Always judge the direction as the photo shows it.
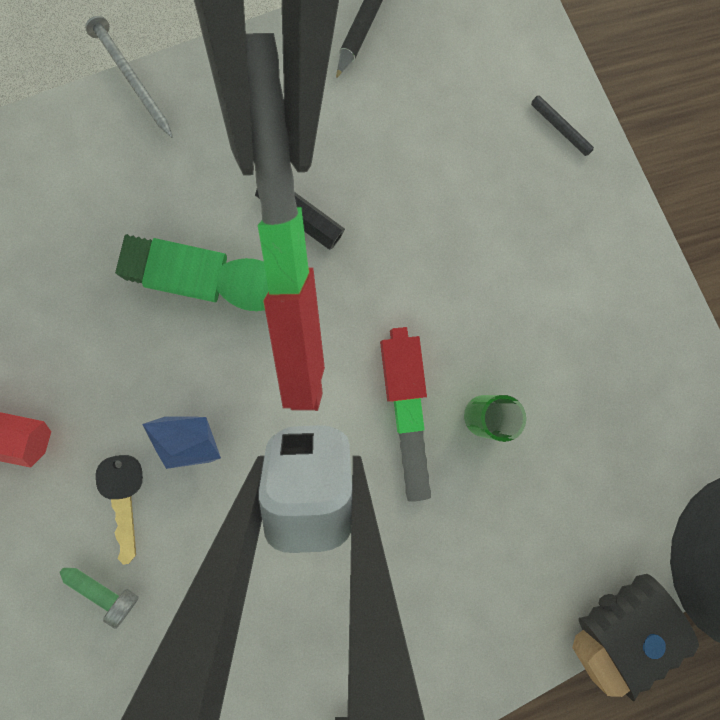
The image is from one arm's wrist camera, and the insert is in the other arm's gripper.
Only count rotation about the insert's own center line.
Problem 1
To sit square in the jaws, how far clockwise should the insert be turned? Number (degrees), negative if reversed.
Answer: -26

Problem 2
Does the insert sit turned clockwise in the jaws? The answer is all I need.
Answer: yes
